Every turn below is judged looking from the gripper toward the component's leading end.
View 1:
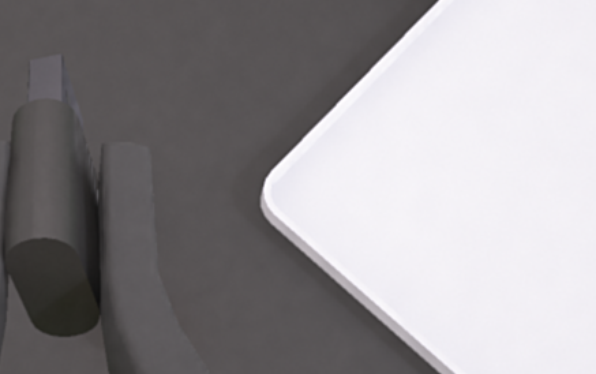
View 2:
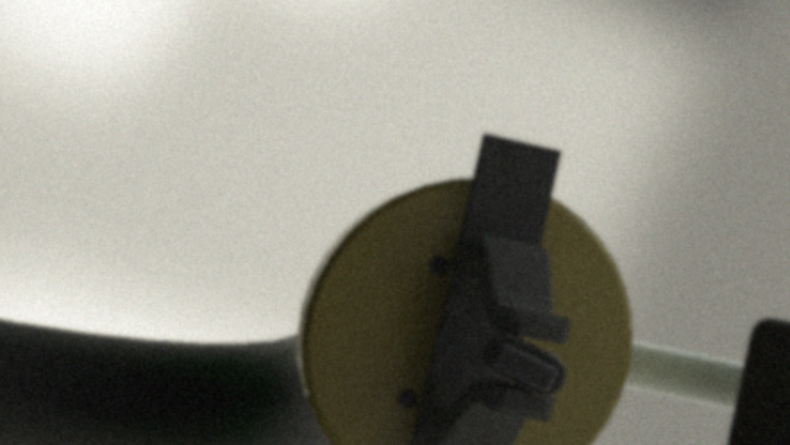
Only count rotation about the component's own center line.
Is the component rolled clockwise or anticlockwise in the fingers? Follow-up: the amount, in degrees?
Anticlockwise, 15°

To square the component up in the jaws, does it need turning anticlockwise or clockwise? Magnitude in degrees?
Clockwise, 15°
